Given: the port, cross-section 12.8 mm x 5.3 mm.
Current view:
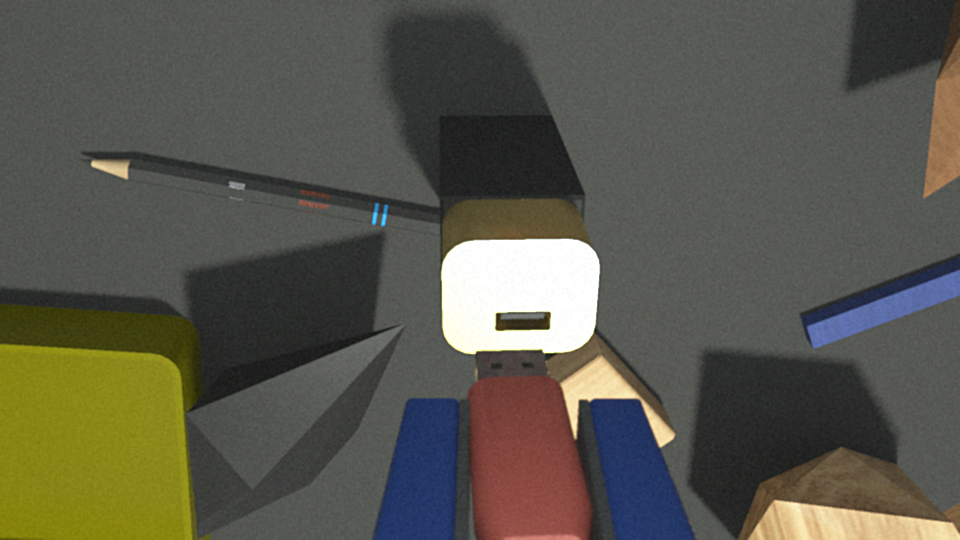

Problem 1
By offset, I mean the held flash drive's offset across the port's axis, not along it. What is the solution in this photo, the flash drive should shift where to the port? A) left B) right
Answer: B
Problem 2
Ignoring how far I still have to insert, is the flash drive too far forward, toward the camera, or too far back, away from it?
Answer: It's too far forward.
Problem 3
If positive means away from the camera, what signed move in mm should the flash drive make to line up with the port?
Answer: +14 mm
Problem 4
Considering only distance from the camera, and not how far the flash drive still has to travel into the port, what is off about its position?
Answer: It is too close to the camera
